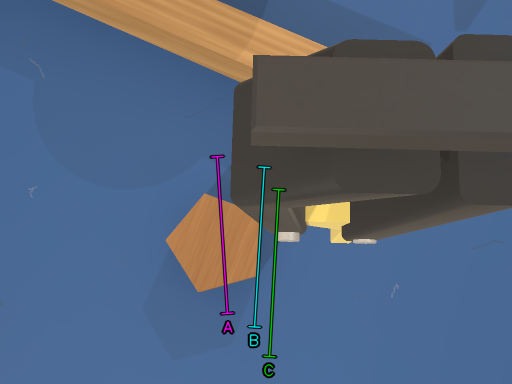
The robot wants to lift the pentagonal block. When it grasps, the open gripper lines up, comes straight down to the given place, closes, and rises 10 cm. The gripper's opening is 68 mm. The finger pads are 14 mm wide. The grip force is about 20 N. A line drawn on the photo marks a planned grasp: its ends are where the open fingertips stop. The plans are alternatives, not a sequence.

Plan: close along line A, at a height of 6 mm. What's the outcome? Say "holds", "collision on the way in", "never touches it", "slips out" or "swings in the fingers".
holds

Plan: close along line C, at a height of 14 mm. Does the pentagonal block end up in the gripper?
No

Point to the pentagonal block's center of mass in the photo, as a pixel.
(218, 244)
